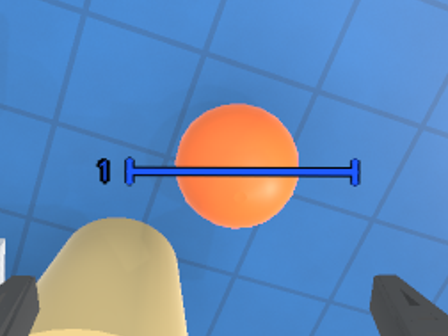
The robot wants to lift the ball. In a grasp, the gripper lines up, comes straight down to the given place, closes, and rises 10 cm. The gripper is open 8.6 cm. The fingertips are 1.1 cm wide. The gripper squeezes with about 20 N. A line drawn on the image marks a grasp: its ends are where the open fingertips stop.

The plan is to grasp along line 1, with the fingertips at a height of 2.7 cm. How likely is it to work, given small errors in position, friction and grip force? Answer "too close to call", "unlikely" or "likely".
likely
